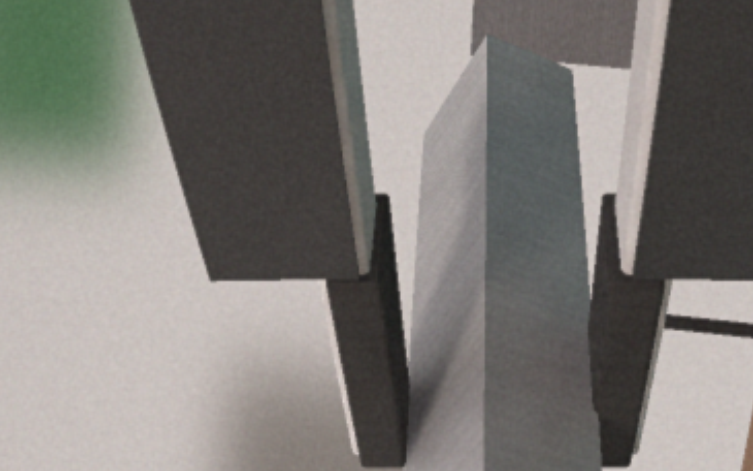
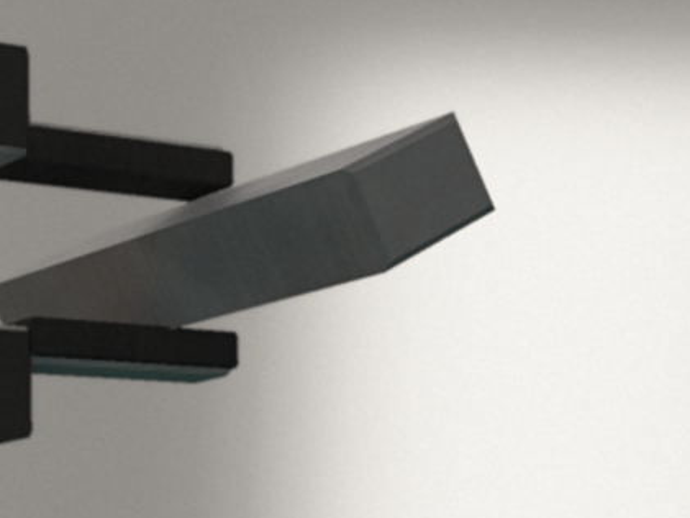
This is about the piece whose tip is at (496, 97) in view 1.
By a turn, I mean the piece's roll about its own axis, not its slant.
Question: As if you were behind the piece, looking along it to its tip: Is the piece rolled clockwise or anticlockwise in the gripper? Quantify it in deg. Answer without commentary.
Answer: 27° clockwise

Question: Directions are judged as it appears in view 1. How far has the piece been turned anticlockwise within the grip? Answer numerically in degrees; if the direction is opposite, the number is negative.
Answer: -27

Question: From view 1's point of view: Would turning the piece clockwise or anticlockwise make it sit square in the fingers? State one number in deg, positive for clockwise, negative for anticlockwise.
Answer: -27
